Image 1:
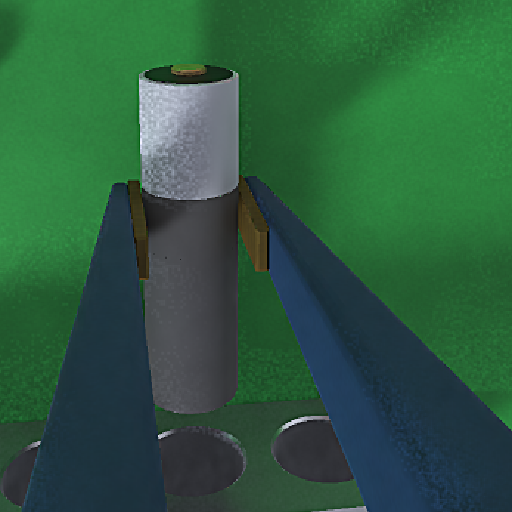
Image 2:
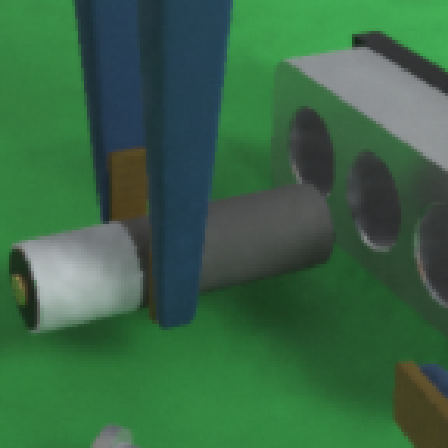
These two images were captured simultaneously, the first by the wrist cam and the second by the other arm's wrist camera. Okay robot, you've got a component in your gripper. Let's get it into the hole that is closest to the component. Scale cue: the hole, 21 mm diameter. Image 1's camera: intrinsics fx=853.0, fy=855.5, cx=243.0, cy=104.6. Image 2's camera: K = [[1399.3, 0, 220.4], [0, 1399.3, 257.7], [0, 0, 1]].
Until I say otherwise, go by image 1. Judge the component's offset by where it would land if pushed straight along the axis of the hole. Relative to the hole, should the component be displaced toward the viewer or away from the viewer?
Toward the viewer
